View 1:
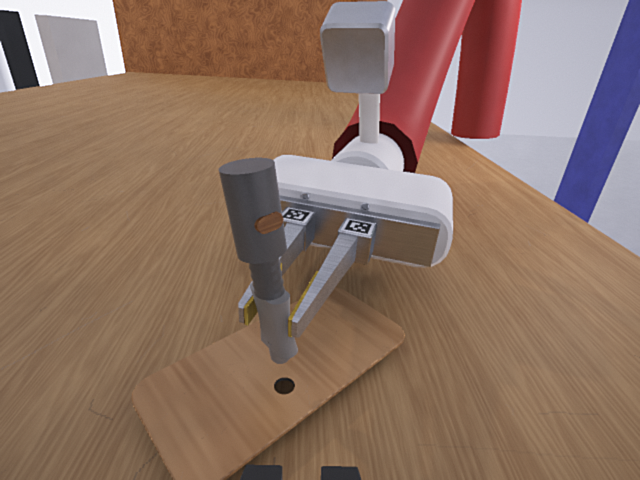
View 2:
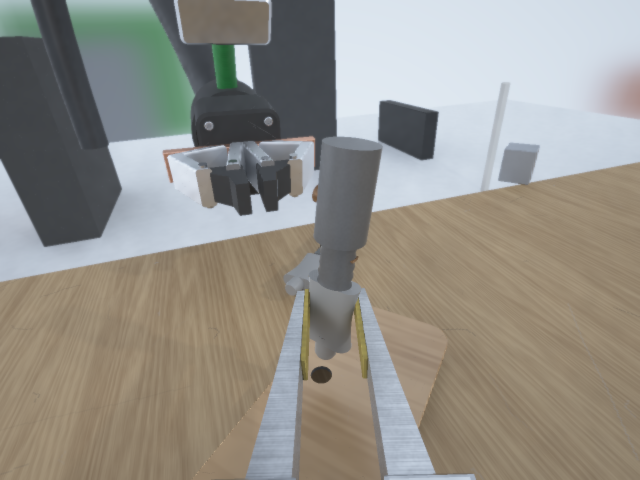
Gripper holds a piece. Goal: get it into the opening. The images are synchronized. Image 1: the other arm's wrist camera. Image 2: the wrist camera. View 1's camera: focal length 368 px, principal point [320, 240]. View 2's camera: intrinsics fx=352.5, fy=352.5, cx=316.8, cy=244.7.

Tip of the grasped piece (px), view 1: [281, 357]
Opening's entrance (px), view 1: [284, 385]
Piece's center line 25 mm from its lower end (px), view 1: [272, 308]
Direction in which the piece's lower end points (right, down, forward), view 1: [0.08, 0.88, 0.46]
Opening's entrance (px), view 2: [321, 374]
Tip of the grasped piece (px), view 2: [325, 353]
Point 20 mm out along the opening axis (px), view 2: [319, 338]
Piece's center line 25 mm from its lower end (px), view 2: [332, 300]
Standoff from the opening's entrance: 13.7 mm
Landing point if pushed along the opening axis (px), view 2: [326, 377]
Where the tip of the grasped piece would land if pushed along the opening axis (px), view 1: [281, 381]

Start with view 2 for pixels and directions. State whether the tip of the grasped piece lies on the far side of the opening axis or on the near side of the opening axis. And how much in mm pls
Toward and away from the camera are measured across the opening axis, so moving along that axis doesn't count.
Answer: 1.6 mm to the near side

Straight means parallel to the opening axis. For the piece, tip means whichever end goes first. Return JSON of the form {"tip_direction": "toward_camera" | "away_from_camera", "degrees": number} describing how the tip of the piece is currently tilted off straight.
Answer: {"tip_direction": "toward_camera", "degrees": 2}

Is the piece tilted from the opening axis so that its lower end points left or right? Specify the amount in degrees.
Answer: 8 degrees left

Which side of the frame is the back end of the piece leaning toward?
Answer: Right

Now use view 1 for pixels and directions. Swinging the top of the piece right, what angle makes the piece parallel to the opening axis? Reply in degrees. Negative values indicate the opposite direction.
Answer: +8

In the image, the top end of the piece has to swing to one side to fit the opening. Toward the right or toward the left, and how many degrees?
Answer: Toward the right, 8°
